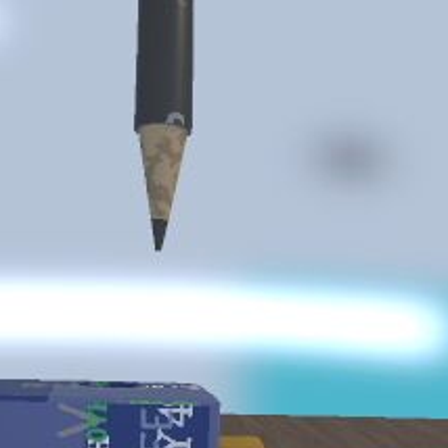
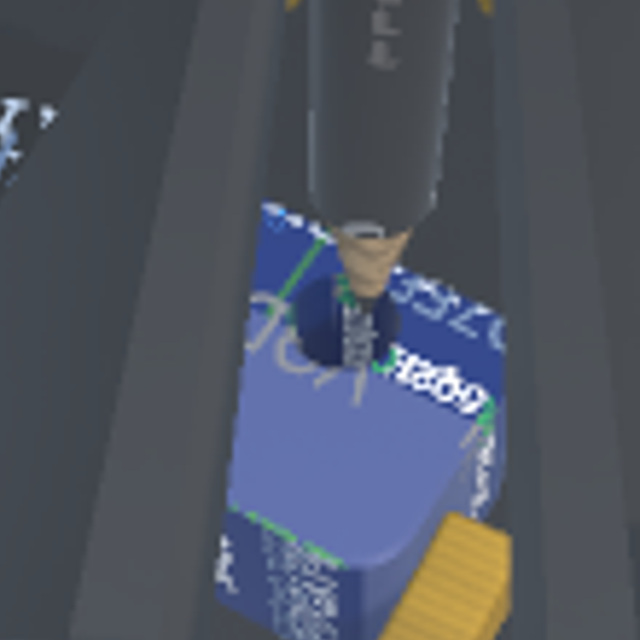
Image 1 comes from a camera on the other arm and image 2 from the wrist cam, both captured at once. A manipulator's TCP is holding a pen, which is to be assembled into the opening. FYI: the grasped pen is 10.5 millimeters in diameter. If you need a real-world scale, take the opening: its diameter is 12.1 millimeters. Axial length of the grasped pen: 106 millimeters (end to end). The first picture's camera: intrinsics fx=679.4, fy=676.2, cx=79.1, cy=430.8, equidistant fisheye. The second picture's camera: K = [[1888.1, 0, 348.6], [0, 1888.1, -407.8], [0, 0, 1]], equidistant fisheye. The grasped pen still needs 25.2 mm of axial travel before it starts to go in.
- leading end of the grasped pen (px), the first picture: (158, 250)
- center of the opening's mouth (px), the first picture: (110, 384)
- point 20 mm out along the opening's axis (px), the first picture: (112, 281)
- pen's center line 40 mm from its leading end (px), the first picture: (165, 45)
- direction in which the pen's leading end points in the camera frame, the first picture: [-0.05, 0.99, 0.16]
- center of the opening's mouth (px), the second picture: (343, 321)
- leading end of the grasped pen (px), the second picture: (365, 310)
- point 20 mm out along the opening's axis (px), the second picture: (342, 225)
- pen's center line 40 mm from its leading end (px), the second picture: (380, 63)
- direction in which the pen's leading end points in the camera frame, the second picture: [-0.02, 0.76, 0.65]
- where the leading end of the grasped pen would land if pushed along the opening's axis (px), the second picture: (364, 425)
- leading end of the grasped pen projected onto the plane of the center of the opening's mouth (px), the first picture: (155, 390)

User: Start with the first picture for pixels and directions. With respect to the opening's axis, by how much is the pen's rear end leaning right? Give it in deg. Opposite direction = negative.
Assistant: +2

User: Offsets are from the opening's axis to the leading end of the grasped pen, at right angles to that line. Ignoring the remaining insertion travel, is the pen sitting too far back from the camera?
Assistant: No.

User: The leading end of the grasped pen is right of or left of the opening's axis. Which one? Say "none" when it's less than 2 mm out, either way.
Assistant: right

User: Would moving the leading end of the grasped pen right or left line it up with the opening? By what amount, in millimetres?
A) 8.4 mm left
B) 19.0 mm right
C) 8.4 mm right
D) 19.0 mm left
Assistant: A
